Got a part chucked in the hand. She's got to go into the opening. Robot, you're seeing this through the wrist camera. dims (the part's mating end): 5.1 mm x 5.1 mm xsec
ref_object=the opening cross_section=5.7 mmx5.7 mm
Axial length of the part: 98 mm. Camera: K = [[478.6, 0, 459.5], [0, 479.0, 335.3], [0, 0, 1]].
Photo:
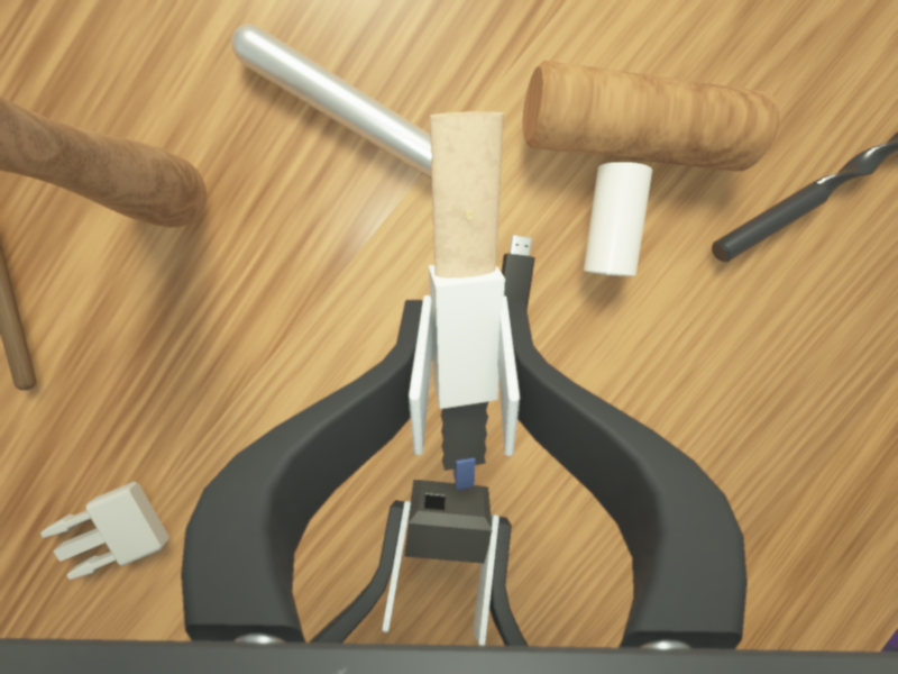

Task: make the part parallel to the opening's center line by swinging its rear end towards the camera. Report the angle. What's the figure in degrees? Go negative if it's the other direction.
-10
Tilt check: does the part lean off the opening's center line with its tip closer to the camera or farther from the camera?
Farther
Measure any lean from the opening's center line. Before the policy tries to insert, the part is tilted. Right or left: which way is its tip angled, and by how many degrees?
Right, 7 degrees
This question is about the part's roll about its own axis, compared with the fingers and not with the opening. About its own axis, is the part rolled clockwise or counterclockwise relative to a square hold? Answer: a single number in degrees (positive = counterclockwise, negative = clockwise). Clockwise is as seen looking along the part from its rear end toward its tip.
13
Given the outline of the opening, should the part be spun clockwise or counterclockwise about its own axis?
Clockwise
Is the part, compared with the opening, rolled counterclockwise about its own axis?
Yes
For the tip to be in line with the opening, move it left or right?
Left
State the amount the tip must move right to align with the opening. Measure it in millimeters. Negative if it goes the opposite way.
-7.4
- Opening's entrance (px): (435, 501)
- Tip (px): (463, 484)
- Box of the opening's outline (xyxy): [424, 493, 444, 510]
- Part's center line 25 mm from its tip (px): (464, 422)
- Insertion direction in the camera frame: [-0.13, 0.90, 0.42]
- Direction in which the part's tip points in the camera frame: [0.00, 0.82, 0.57]
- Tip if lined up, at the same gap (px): (438, 480)
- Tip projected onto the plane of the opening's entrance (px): (459, 505)
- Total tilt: 12 degrees
